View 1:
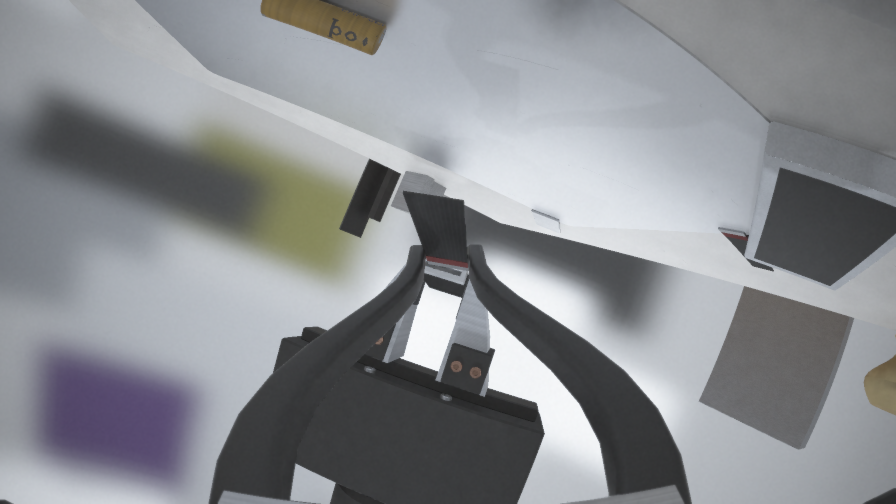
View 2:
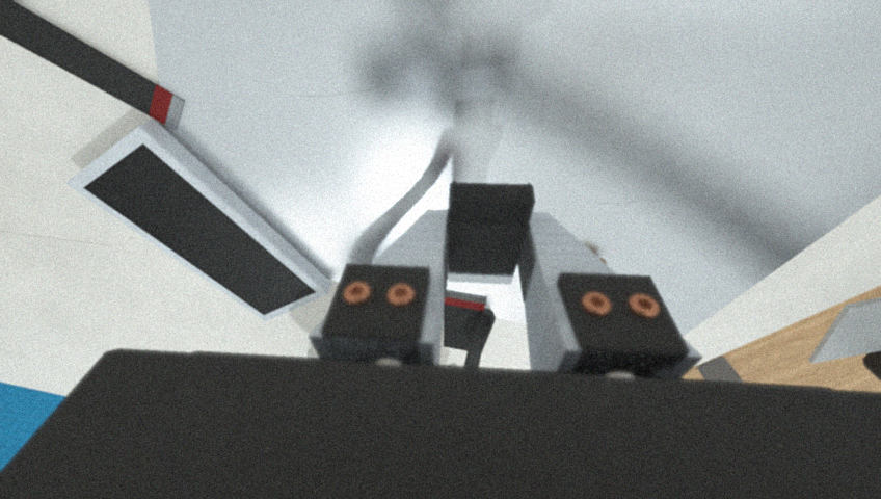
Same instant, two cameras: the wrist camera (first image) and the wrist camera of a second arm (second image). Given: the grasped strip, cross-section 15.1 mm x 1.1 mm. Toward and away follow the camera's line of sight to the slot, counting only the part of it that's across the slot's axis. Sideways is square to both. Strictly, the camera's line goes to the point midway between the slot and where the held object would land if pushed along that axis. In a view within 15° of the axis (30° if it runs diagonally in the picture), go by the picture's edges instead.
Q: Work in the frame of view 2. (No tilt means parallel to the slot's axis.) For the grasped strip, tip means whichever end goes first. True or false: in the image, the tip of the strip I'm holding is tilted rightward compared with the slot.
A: True
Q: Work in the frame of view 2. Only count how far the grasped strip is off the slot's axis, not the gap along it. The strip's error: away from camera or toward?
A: Toward the camera.
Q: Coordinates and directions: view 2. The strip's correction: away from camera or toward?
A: Away from the camera.
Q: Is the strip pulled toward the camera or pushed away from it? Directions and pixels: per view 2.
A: pulled
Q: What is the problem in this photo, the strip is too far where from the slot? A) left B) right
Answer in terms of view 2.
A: A
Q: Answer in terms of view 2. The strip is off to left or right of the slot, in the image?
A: Left
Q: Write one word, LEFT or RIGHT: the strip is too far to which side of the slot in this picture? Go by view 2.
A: LEFT
